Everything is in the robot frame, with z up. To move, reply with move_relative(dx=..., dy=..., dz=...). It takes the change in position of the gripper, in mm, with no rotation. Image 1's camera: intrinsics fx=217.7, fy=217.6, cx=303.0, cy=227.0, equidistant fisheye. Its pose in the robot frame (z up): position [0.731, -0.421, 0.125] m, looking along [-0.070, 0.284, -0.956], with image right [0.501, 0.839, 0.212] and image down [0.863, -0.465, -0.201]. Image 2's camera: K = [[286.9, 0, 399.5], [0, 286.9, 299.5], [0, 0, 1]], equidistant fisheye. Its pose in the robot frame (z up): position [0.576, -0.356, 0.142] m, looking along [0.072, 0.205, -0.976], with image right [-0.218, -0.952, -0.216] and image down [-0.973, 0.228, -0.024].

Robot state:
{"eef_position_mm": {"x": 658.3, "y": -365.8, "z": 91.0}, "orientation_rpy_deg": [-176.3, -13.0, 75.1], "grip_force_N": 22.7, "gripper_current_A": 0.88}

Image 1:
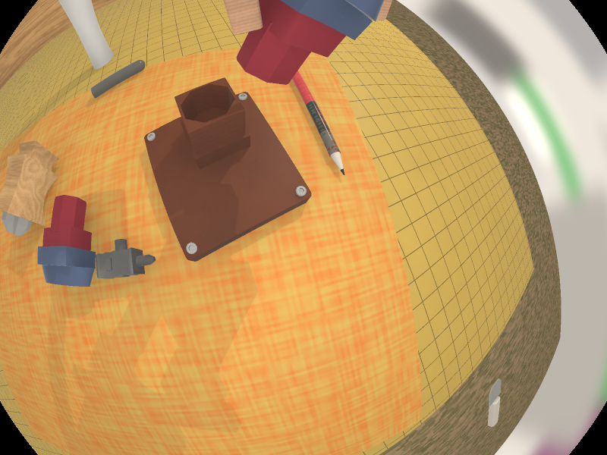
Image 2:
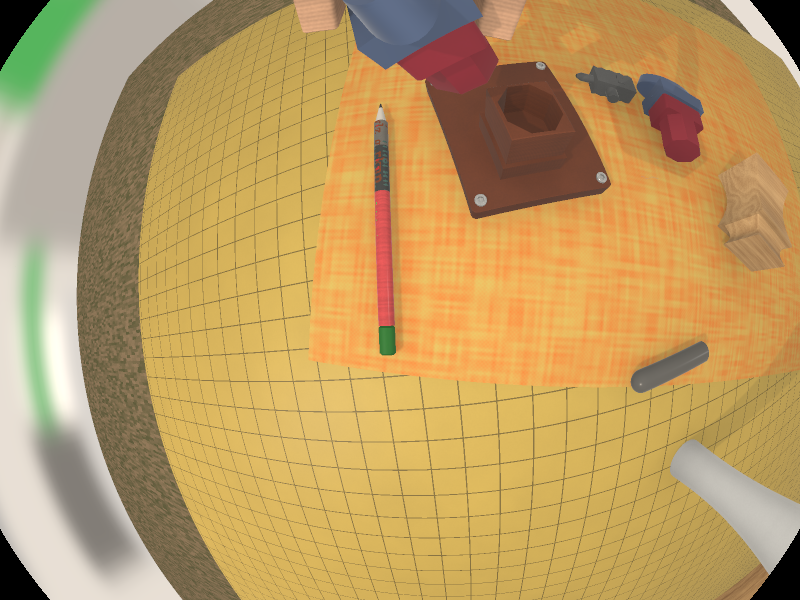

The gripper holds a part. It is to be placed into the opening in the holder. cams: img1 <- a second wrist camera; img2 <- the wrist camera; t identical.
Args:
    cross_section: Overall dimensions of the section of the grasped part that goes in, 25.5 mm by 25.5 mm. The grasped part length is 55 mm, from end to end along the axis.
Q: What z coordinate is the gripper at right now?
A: 91.0 mm
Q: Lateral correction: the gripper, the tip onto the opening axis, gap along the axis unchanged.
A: move_relative(dx=-10.5, dy=-25.6, dz=0.0)
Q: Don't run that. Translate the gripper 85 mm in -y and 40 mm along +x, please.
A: move_relative(dx=40.0, dy=-85.0, dz=0.0)
